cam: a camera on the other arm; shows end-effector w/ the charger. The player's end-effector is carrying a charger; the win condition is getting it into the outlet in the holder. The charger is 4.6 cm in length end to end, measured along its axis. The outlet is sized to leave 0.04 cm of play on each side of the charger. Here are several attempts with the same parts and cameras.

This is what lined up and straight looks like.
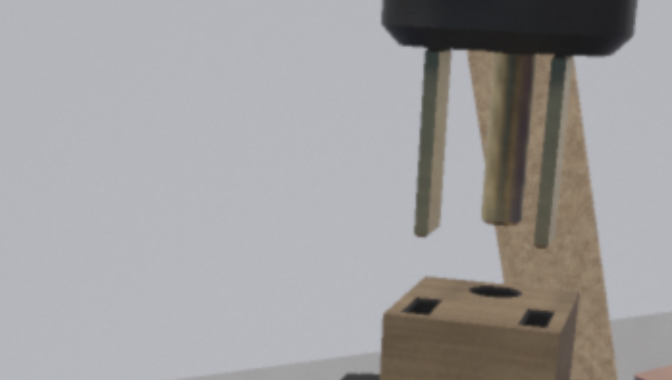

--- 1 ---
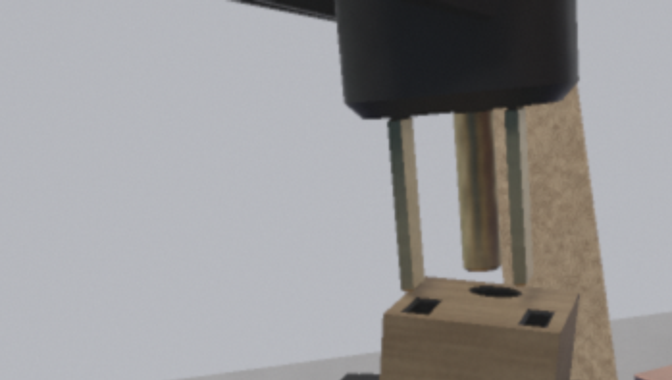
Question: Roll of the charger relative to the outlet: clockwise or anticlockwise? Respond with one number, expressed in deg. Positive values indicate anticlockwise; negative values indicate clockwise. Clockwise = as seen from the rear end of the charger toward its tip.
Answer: 1
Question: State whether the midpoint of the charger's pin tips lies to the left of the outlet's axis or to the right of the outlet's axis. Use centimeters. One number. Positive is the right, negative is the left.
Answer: -0.16
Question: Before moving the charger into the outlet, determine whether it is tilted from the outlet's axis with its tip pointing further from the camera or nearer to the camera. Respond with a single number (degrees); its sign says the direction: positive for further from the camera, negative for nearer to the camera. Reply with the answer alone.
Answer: -3
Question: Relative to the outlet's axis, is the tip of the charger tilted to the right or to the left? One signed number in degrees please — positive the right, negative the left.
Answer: 8
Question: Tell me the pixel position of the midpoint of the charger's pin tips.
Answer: (475, 277)
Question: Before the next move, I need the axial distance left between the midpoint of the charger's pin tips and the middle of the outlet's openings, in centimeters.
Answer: 0.14
